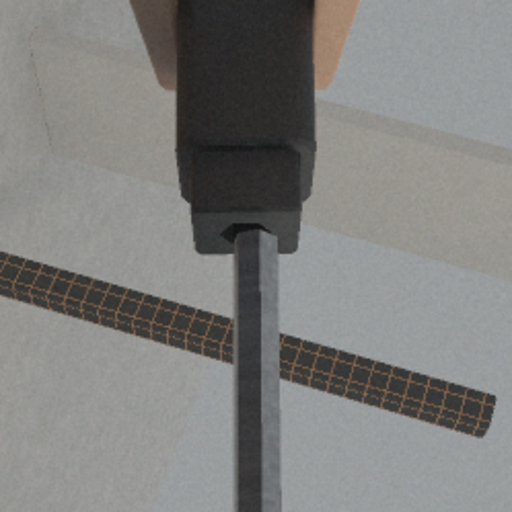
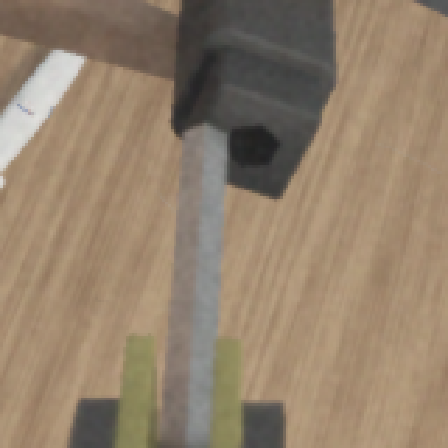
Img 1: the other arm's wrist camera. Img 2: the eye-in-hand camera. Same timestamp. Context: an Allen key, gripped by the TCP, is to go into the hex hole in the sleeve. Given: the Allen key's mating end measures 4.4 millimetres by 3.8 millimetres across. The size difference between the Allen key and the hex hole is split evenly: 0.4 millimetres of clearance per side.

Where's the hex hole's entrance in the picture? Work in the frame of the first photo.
(246, 234)

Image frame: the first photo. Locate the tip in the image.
(255, 238)

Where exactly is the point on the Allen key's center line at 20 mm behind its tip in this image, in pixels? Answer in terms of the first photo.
(256, 444)

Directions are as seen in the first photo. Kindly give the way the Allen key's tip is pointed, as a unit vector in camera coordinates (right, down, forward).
[0.00, -0.96, 0.27]

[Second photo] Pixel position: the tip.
(205, 141)

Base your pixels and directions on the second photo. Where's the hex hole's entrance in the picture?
(251, 146)

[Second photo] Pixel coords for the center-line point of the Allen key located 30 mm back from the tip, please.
(189, 394)

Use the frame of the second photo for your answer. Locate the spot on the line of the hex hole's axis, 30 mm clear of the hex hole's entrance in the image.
(245, 390)

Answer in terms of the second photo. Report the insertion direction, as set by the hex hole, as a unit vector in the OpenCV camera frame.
[-0.04, -0.72, 0.69]

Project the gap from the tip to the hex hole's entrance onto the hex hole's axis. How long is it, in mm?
2.8 mm

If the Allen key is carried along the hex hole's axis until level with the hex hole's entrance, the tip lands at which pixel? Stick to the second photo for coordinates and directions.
(206, 122)

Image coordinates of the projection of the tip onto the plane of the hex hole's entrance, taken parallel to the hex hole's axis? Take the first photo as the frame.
(255, 211)

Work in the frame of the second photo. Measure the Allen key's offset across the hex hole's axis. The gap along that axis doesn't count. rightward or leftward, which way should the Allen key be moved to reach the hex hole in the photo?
rightward

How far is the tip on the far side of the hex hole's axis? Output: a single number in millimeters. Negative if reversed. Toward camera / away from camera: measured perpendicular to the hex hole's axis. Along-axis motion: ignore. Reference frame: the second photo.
-2.3

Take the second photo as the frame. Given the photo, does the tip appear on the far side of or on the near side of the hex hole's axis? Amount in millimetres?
Near side, 2.3 mm

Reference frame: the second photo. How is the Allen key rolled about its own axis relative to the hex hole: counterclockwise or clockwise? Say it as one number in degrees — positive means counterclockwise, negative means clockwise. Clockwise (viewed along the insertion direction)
18.9

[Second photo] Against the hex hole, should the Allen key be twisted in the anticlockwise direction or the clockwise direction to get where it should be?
clockwise
